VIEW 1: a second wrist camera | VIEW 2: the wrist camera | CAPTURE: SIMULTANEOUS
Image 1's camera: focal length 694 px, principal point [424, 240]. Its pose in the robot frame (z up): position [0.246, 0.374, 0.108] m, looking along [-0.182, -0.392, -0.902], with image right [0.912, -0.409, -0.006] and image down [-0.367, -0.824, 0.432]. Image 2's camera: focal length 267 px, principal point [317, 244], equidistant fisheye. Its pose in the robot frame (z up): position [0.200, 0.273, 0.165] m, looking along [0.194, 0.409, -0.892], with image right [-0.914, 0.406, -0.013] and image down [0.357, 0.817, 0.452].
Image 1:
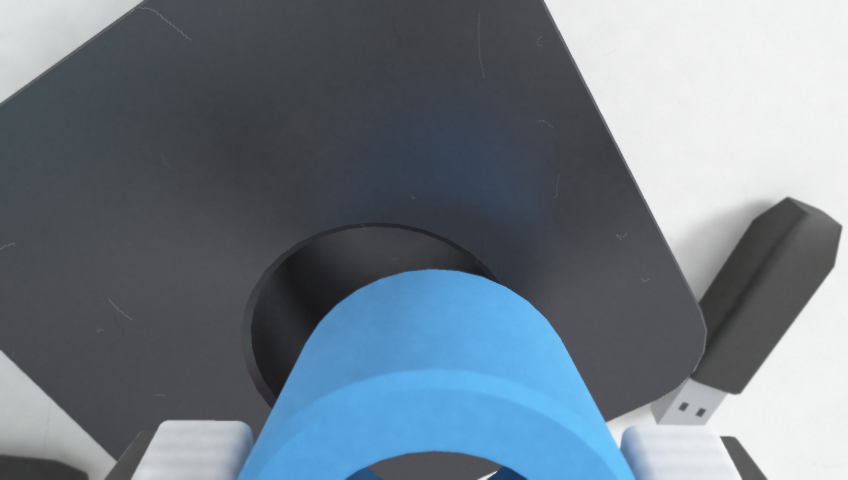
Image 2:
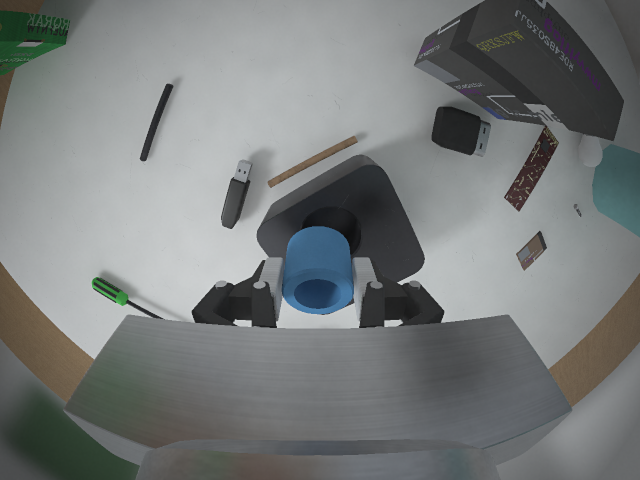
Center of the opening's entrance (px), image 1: [380, 349]
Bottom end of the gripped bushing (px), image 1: [434, 408]
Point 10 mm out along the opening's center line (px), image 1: [374, 400]
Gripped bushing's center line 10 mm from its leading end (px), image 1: [434, 456]
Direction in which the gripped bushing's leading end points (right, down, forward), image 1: [0.01, -0.20, 0.98]
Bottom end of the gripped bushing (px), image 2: [318, 251]
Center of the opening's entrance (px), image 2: [331, 237]
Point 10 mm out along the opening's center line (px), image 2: [331, 245]
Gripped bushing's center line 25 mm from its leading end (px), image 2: [317, 290]
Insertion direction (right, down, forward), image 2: [0.01, -0.45, 0.89]
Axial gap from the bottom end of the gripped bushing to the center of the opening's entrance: 13.3 mm
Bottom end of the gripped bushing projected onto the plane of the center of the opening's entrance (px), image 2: [318, 239]
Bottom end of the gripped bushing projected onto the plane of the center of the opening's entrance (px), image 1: [433, 339]
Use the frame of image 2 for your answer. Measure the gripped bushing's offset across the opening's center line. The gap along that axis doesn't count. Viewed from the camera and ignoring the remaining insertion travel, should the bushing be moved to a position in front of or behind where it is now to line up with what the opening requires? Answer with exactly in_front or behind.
in_front
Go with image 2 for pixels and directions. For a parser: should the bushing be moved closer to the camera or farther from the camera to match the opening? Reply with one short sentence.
It should be moved closer to the camera.
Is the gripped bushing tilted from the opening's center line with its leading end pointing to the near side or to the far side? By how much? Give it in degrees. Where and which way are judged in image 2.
Near side, 14 deg
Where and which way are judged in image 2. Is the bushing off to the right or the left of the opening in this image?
The left
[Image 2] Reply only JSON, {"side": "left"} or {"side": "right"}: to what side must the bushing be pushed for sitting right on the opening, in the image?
{"side": "right"}
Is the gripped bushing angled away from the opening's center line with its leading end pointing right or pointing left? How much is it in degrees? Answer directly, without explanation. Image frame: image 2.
0 deg
